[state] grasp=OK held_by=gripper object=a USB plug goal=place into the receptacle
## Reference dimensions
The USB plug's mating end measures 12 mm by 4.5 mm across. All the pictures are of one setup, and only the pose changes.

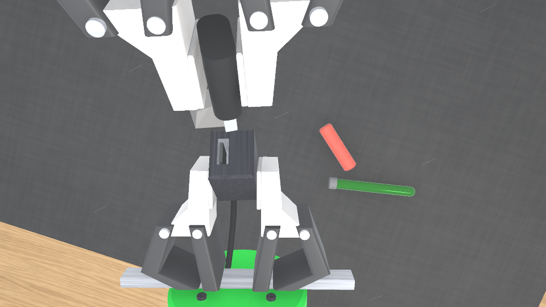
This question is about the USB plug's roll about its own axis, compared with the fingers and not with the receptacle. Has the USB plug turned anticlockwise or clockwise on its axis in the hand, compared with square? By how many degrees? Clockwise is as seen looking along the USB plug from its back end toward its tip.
anticlockwise, 10°

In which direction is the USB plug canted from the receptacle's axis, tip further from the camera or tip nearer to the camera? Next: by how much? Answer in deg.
nearer, 1°

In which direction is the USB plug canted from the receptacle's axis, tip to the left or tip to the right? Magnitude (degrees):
left, 2°

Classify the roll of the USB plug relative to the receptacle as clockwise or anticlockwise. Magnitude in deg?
anticlockwise, 11°
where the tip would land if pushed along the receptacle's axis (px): (235, 145)

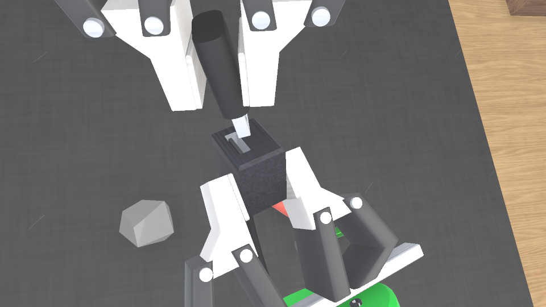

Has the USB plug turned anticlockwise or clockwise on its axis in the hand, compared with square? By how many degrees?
anticlockwise, 6°

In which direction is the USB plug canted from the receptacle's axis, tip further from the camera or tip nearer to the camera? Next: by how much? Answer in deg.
further, 4°

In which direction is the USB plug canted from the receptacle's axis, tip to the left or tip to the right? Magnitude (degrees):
right, 9°

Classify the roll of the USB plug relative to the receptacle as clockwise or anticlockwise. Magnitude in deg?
clockwise, 22°
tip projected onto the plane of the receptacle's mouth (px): (244, 134)

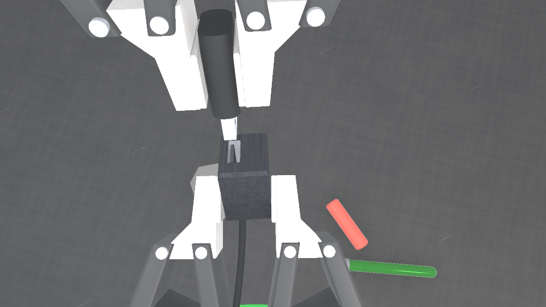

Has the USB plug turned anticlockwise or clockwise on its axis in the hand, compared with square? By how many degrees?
0°

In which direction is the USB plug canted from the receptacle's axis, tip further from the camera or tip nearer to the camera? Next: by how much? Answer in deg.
0°

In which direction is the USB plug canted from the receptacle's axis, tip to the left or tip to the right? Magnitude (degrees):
0°

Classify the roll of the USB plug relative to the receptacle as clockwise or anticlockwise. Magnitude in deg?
0°
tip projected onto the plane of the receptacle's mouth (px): (234, 151)

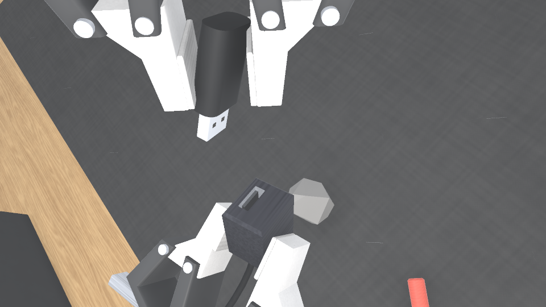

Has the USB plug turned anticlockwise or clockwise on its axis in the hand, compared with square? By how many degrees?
clockwise, 31°

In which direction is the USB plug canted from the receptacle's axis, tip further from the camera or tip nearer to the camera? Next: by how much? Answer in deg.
nearer, 3°

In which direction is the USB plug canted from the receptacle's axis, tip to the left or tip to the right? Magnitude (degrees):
left, 15°

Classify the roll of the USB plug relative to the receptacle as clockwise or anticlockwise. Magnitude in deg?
anticlockwise, 4°
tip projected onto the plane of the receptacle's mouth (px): (221, 185)

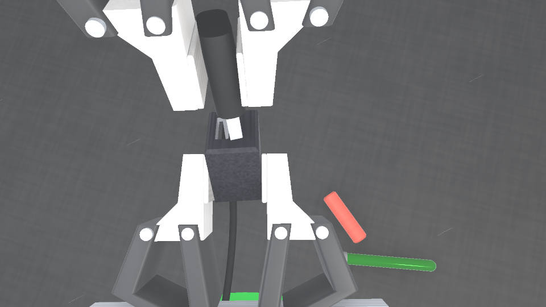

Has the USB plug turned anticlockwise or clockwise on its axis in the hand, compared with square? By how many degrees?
anticlockwise, 10°

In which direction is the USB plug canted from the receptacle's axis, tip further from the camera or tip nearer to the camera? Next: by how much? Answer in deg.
further, 1°

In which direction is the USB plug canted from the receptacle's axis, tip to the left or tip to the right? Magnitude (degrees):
right, 3°

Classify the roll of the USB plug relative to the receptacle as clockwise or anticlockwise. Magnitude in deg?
anticlockwise, 10°
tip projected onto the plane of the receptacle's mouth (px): (234, 129)

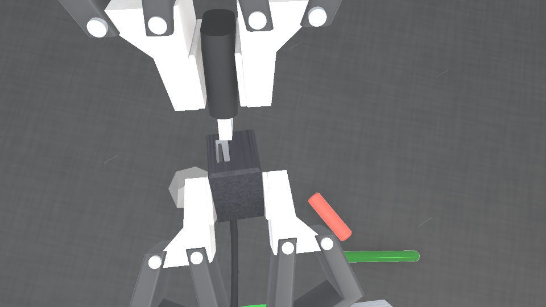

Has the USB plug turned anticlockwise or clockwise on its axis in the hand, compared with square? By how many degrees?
0°

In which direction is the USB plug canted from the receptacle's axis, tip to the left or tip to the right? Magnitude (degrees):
left, 3°

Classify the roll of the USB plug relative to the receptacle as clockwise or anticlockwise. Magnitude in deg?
clockwise, 6°
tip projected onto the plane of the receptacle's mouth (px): (228, 145)

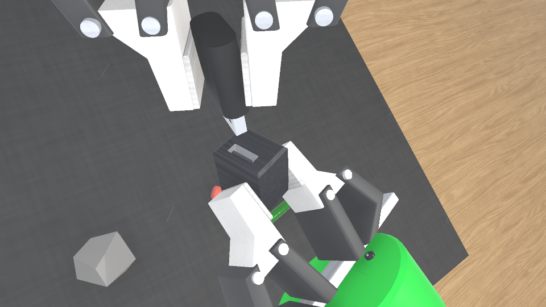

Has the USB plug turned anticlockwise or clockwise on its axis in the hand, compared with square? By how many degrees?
anticlockwise, 27°

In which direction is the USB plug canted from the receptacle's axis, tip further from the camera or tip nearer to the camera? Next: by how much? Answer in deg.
further, 6°

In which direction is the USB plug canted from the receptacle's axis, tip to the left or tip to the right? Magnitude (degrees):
right, 3°

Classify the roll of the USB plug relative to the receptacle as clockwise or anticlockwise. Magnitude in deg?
clockwise, 24°
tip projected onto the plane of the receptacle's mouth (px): (238, 148)

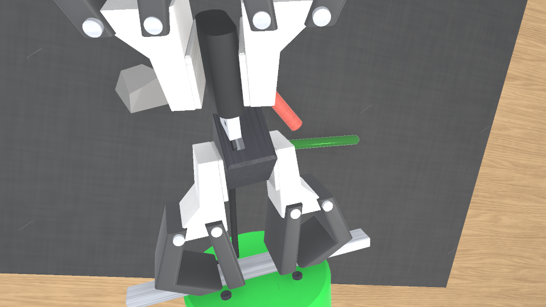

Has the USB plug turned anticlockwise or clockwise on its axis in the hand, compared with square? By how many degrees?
anticlockwise, 20°

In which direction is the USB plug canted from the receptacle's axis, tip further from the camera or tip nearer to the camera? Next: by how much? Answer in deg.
nearer, 24°

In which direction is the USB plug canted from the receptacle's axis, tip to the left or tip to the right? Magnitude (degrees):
right, 9°

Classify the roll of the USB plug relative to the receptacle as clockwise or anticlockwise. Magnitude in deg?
anticlockwise, 4°
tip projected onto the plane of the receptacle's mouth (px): (230, 132)
